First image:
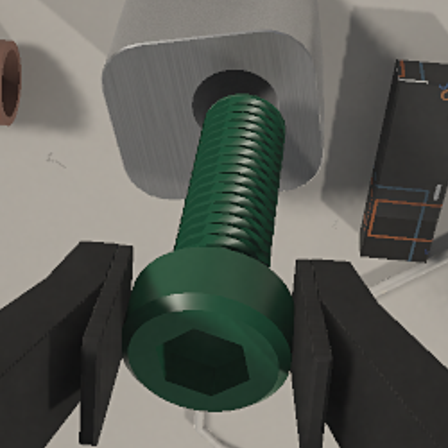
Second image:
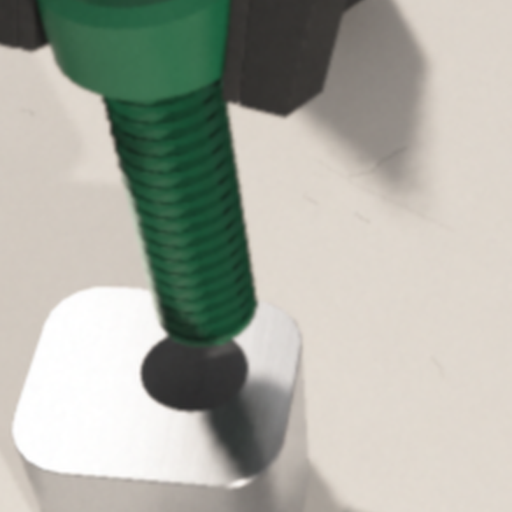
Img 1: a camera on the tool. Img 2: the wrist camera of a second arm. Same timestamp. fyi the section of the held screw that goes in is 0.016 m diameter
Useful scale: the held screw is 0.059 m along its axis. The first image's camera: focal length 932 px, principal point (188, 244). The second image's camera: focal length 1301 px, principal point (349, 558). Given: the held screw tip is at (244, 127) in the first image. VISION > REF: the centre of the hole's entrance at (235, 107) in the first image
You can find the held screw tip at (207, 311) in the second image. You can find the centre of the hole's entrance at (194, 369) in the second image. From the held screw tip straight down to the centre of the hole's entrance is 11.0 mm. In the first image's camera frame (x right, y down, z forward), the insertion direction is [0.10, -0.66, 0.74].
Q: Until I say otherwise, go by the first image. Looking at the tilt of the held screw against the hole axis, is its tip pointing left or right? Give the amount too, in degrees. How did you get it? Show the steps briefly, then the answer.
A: Tip at (244, 127)
50 mm back along its center line: (210, 319)
If it were straight, that would be at (224, 320)
The difference has a component of 13.9 px left
At about 6.75 px/mm, that's 13.9 / 6.75 = 2.1 mm
Its rear end leans asin(2.1 / 50) = 2° that way, so its tip points right
=> 2 deg right
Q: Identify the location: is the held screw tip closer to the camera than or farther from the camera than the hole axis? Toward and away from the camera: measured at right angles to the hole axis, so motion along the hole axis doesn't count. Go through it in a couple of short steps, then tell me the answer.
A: The first image: tip at (244, 127), hole at (235, 107)
The second image: tip at (207, 311), hole at (194, 369)
Let g be the gap along the axis, d the offset away from the first image's camera, and s the offset to the right in the first image
s ≈ 2.1 mm
In the first image it looks 3.5 mm out along the axis: 0.55 g + 0.83 d - 0.01 s = 3.5
In the second image it looks 8.4 mm out along the axis: 0.66 g - 0.64 d - 0.39 s = 8.4
Solving: g = 11.0 mm, d = -3.1 mm
=> closer
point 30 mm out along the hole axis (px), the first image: (224, 203)
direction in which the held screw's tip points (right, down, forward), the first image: [0.14, -0.66, 0.74]
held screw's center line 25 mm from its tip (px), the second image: (181, 182)
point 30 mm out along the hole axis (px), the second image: (170, 227)
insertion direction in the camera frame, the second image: [0.01, 0.54, 0.84]
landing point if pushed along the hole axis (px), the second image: (214, 359)
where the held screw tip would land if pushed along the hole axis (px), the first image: (247, 95)
